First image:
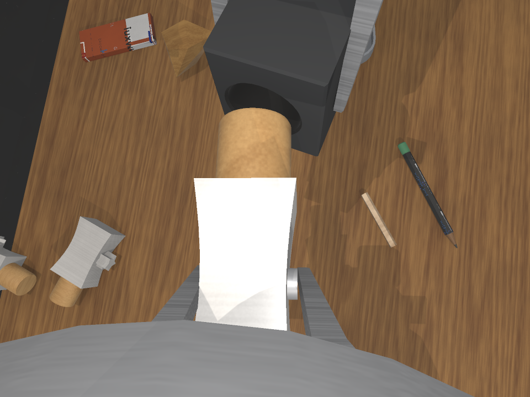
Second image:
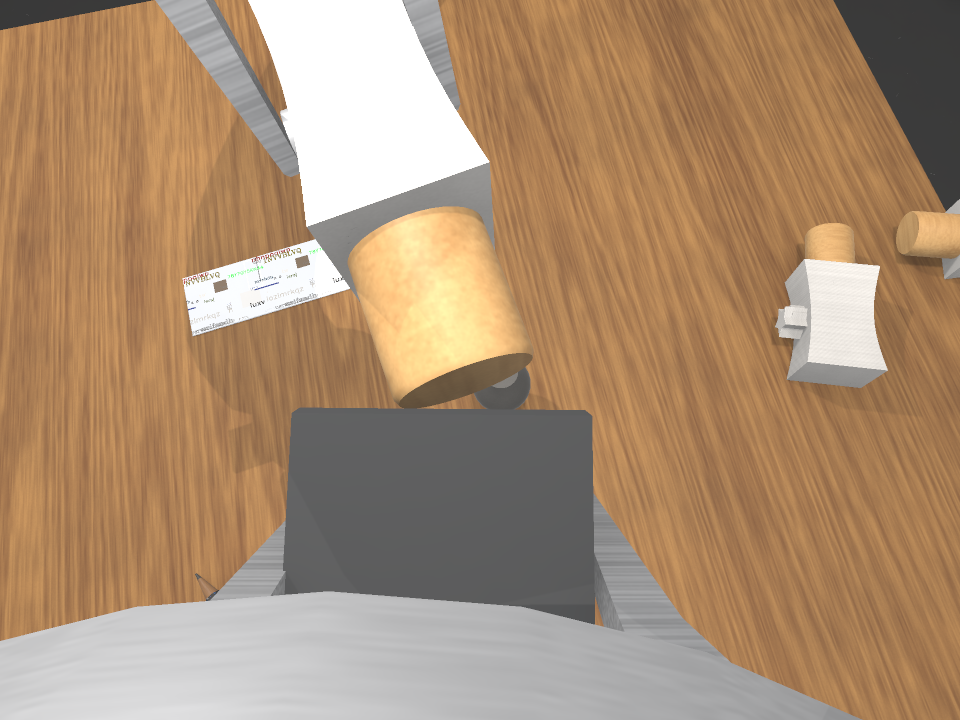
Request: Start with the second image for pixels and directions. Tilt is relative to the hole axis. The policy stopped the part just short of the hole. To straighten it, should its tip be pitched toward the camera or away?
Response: Its tip should be pitched away from the camera.

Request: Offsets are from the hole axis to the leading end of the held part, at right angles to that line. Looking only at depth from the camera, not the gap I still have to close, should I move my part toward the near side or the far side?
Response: Toward the far side.

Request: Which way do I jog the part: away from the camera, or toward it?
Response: away

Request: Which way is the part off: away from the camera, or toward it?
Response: toward

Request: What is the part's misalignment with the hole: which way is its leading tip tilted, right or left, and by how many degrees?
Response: Right, 20.5 degrees

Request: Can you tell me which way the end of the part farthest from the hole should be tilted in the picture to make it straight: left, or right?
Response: Right
